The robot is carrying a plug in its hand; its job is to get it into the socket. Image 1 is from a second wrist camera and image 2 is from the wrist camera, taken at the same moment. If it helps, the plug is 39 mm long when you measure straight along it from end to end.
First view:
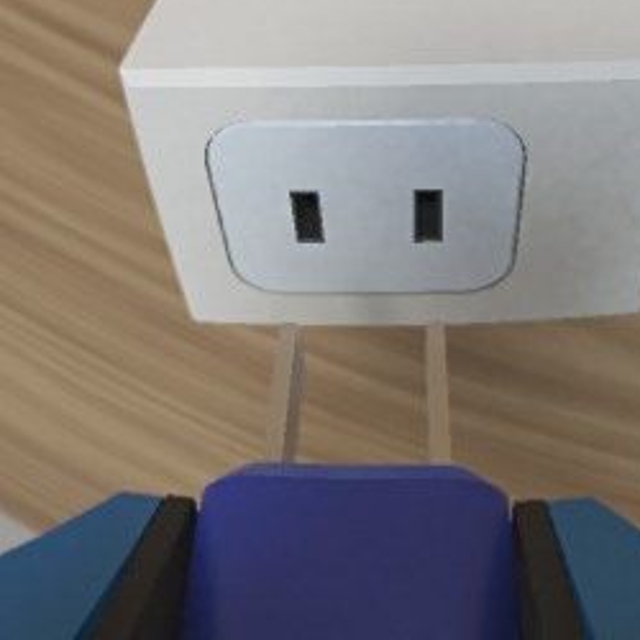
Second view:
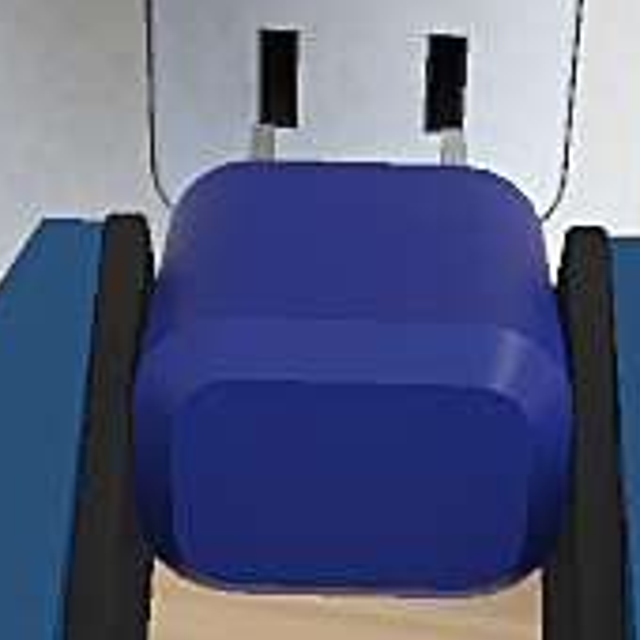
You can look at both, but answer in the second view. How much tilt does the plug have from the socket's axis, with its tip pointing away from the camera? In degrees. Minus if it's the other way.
0
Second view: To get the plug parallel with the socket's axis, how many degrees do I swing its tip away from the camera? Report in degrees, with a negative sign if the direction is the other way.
0
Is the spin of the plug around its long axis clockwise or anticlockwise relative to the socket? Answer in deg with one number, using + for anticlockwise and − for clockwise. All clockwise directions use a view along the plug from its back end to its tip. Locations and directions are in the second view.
0
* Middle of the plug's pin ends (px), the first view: (363,341)
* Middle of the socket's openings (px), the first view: (367,217)
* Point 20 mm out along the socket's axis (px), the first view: (361,376)
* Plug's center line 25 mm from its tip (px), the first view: (354,607)
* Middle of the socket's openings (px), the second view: (361,82)
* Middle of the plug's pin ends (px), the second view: (357,168)
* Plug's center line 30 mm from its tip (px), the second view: (352,393)
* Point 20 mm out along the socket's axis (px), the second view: (358,192)
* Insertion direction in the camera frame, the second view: [0.00, -0.52, 0.85]
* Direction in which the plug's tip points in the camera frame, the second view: [0.00, -0.52, 0.85]
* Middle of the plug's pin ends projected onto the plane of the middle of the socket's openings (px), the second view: (360,82)
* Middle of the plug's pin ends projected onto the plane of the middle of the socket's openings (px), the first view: (368,217)
